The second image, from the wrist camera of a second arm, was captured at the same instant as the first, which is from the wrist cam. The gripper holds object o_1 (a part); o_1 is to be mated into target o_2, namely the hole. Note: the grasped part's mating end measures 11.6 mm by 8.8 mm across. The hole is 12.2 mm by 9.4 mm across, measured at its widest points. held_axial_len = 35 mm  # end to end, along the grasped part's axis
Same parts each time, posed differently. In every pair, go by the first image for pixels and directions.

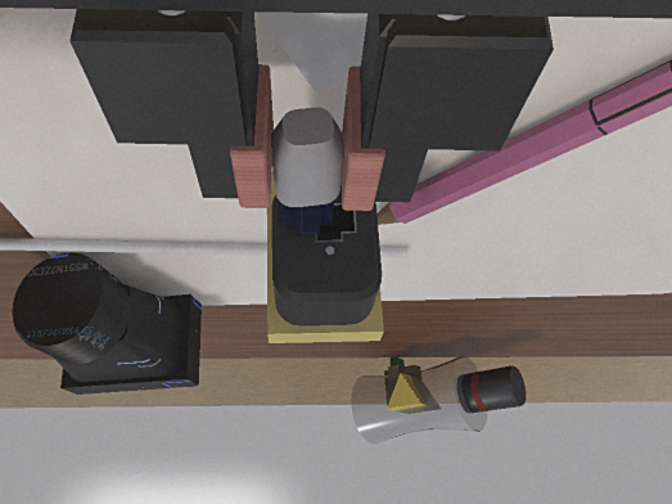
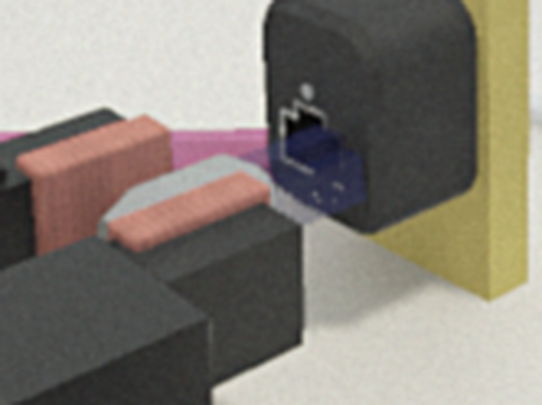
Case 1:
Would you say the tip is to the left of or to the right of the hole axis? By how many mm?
Left, 5 mm
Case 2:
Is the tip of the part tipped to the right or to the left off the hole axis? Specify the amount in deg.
0 deg
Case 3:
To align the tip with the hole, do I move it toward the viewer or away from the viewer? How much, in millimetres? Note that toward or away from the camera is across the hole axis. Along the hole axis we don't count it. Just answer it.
0 mm
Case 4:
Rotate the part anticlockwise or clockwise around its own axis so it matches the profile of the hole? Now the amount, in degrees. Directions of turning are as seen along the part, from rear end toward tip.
Clockwise, 6 deg
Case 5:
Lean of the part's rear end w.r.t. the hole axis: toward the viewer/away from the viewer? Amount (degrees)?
0 deg
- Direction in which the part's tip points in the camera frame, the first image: [0.01, 0.38, 0.92]
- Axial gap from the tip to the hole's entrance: 0 mm

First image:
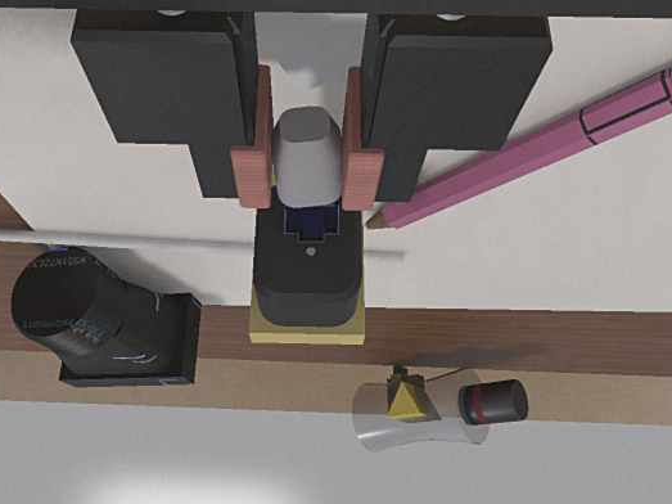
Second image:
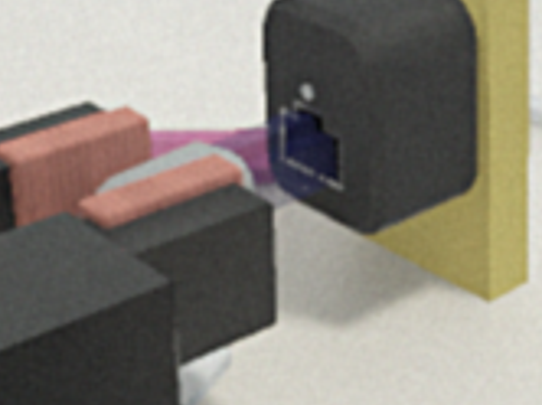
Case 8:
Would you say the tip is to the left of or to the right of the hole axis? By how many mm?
0 mm
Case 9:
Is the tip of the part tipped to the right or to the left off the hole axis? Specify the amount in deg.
Right, 2 deg
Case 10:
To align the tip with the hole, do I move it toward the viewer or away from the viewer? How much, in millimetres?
0 mm
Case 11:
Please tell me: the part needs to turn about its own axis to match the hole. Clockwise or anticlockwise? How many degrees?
Clockwise, 7 deg
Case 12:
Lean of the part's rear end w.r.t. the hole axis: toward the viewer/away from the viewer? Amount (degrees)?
Away, 1 deg
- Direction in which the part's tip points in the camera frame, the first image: [0.07, 0.41, 0.91]
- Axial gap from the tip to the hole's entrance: 0 mm

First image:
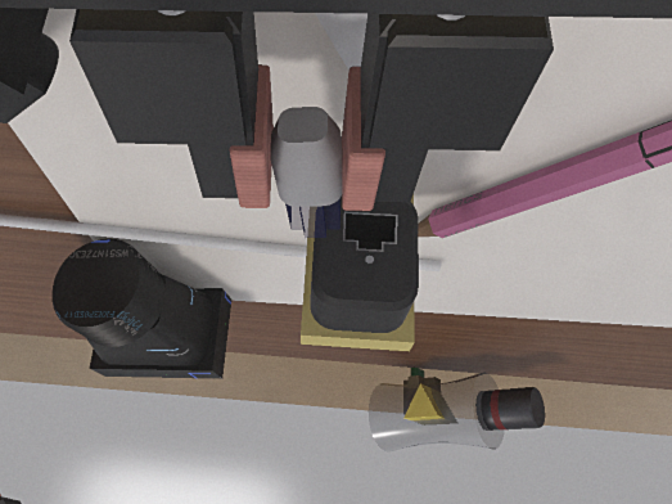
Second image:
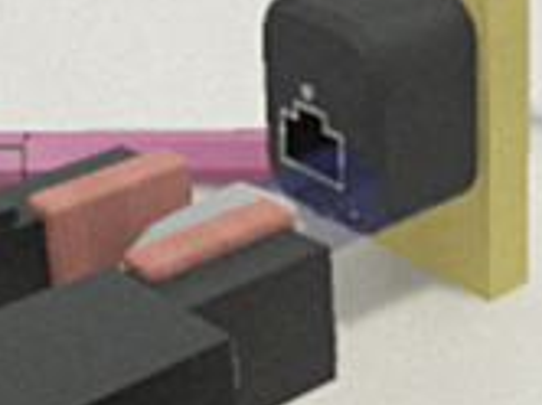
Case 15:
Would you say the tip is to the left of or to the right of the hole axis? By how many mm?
Left, 13 mm
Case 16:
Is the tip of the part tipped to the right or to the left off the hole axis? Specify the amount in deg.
Right, 6 deg
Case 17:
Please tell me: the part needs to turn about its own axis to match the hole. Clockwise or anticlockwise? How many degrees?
Clockwise, 2 deg
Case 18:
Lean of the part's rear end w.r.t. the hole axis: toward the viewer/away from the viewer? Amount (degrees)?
Away, 1 deg
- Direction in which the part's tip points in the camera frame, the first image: [0.10, 0.41, 0.91]
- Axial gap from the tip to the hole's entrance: 4 mm

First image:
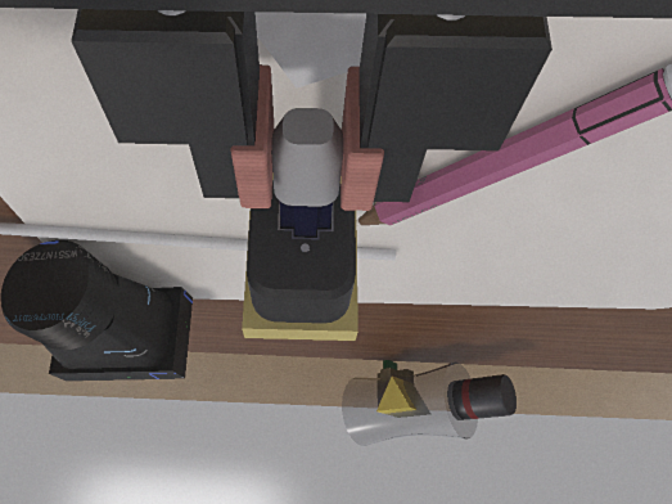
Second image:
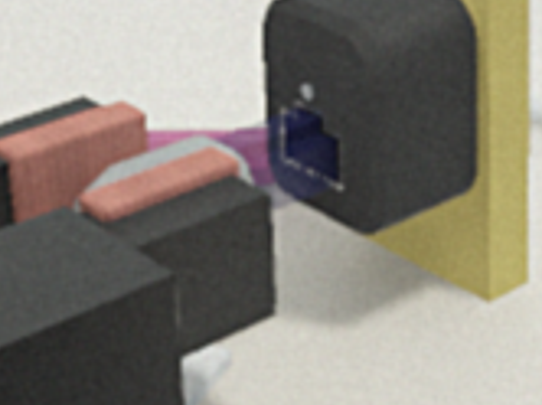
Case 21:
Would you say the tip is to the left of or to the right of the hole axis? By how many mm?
0 mm
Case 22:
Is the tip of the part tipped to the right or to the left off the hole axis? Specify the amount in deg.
0 deg
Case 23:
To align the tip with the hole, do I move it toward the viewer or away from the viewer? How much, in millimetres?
0 mm
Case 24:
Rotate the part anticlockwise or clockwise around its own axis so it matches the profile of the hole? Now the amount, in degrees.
0 deg
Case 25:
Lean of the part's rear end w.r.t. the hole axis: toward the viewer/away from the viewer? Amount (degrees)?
0 deg
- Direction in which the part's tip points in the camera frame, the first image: [0.01, 0.38, 0.92]
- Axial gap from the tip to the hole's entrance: 0 mm

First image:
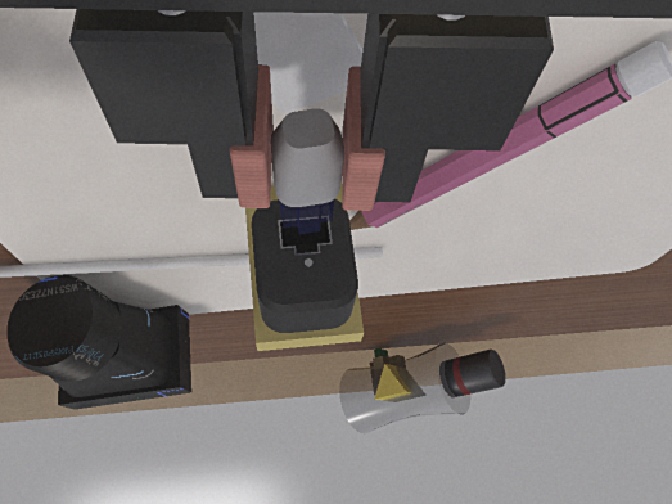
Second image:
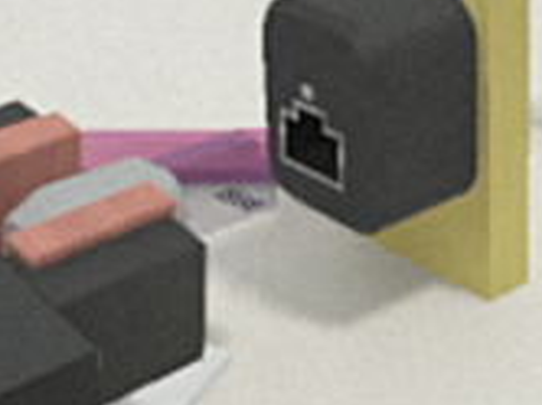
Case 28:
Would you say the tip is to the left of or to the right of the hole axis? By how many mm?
0 mm
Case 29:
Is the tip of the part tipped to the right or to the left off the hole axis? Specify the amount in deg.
0 deg
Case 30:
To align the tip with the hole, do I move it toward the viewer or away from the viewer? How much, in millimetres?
0 mm
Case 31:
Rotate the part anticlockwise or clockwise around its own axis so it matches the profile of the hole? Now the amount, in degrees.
Clockwise, 4 deg
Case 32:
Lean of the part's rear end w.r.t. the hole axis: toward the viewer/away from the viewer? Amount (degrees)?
Toward, 1 deg
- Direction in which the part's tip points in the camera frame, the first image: [0.00, 0.35, 0.94]
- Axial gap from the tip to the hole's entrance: 11 mm

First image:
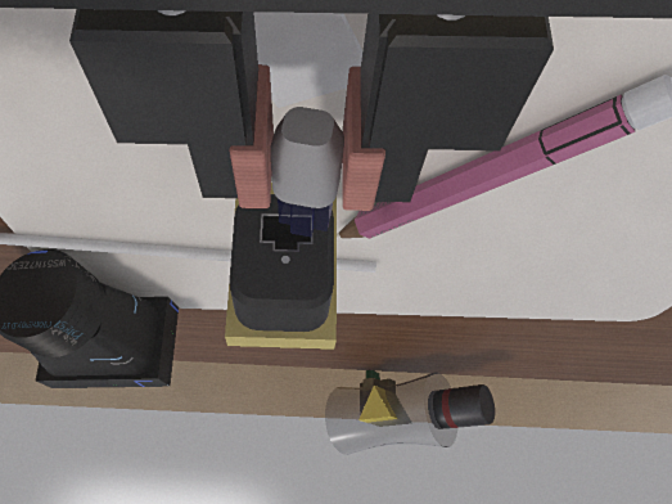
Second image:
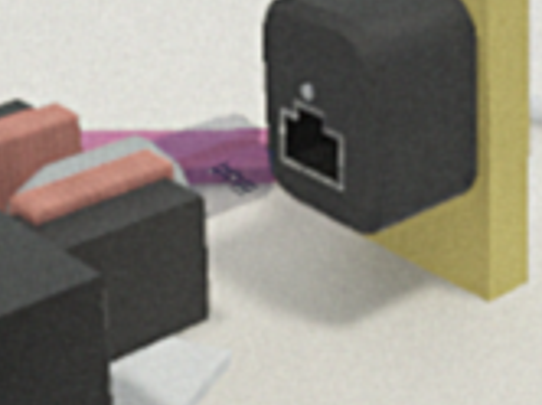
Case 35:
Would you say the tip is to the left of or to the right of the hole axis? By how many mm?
Right, 5 mm
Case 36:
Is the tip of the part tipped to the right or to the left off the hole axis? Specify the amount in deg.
Right, 1 deg
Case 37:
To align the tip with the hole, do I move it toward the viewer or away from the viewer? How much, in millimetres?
0 mm
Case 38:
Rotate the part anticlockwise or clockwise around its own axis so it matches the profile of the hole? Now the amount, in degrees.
Anticlockwise, 10 deg
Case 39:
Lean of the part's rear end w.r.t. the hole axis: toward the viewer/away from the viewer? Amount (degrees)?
Toward, 1 deg
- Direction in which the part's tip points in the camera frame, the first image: [0.01, 0.38, 0.92]
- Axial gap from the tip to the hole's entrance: 8 mm
